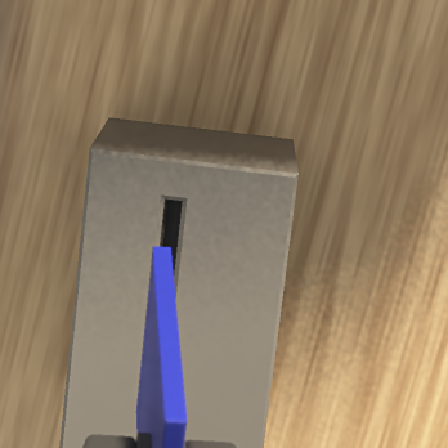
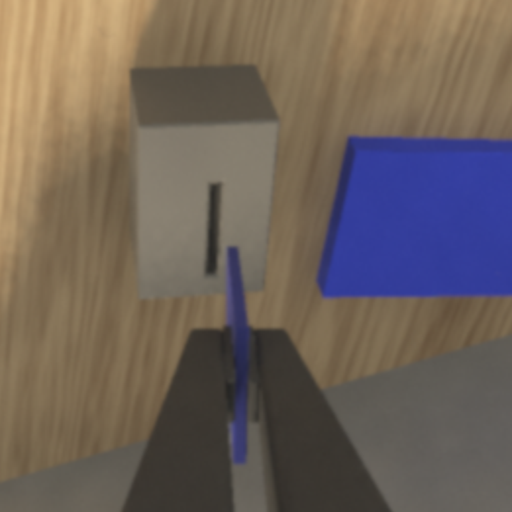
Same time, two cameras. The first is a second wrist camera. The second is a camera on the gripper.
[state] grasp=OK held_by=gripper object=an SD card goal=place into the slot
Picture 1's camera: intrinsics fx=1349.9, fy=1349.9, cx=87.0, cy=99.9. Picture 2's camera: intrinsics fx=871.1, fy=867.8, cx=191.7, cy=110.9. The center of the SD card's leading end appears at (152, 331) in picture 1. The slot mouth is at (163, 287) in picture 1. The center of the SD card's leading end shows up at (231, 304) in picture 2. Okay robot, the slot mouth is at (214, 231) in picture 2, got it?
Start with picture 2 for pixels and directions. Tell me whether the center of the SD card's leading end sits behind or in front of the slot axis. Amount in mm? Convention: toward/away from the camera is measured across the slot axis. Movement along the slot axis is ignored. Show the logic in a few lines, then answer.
Picture 2: leading end at (231, 304), slot at (214, 231)
Picture 1: leading end at (152, 331), slot at (163, 287)
Let g be the gap along the axis, d the offset away from picture 2's camera, and s the offset to the right in picture 2
s ≈ -0.2 mm
In picture 2 it looks 14.3 mm out along the axis: 0.62 g + 0.78 d = 14.3
In picture 1 it looks 5.4 mm out along the axis: 0.29 g - 0.9 d + 0.33 s = 5.4
Solving: g = 21.8 mm, d = 1.0 mm
Answer: Behind, 1.0 mm
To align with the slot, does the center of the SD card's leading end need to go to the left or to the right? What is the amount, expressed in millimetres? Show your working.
Leading end at (231, 304), slot at (214, 231)
Gap along the axis ≈ 21.8 mm
Pushed straight in, it lands at (214, 235)
Its miss has a component of 1.2 px to the left
Scale that way ≈ 4.71 px/mm
Offset = 1.2 / 4.71 = 0.3 mm
Answer: Right, 0.3 mm
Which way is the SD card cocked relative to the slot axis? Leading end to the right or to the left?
Right
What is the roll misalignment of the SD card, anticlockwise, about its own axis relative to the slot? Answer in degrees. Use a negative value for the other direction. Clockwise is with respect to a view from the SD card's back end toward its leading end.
1
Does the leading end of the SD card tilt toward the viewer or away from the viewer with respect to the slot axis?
Away
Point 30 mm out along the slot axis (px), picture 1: (146, 362)
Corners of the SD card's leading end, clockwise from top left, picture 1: (152, 245), (170, 246), (152, 411), (136, 410)
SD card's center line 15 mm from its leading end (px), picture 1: (157, 409)
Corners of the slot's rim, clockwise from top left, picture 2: (211, 184), (222, 183), (217, 275), (206, 276)
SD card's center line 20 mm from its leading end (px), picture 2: (237, 358)
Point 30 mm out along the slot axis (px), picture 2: (239, 331)
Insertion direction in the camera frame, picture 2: [-0.13, -0.49, 0.86]
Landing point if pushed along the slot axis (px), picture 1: (164, 280)
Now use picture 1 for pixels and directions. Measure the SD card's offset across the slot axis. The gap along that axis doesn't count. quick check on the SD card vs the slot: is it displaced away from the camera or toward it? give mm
toward the camera, 1.0 mm
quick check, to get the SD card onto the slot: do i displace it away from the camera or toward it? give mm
away from the camera, 1.0 mm
